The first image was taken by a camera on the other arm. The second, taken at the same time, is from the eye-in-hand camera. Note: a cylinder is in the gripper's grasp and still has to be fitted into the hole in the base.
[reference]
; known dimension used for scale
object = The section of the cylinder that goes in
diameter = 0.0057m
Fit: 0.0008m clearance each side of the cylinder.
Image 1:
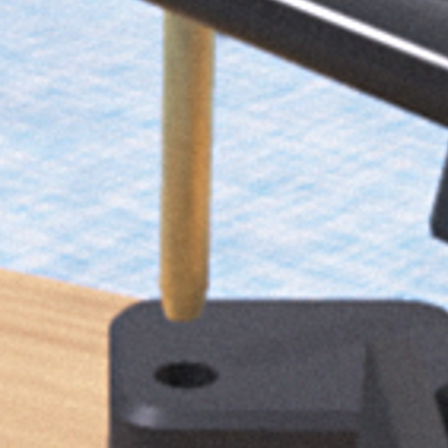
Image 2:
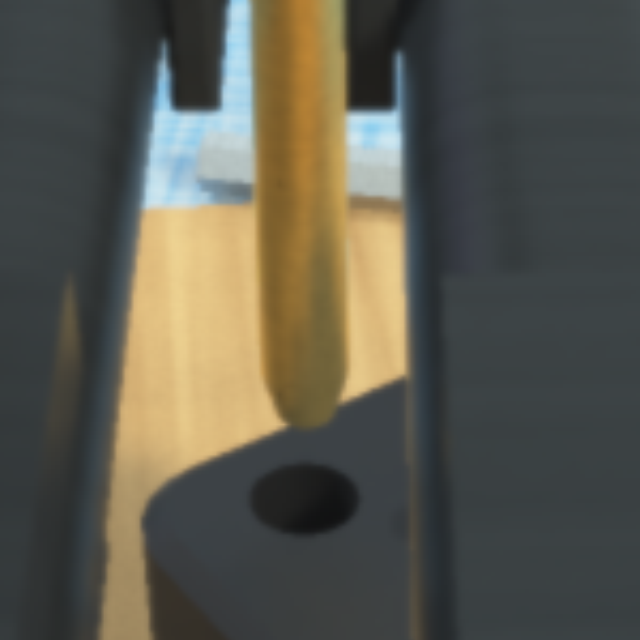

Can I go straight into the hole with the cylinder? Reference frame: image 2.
No. Move the cylinder 0.7 mm toward the viewer. Then push it straight in.
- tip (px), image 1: [183, 314]
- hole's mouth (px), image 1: [185, 375]
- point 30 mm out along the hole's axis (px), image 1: [192, 121]
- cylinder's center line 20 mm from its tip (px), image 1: [187, 144]
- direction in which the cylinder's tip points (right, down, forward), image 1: [0.01, 0.90, 0.43]
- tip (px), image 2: [305, 409]
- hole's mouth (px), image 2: [304, 498]
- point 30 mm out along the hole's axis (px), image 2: [297, 117]
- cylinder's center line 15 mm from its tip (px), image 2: [301, 220]
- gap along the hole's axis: 7.2 mm
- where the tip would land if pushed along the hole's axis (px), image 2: [307, 492]
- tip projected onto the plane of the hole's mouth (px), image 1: [181, 373]
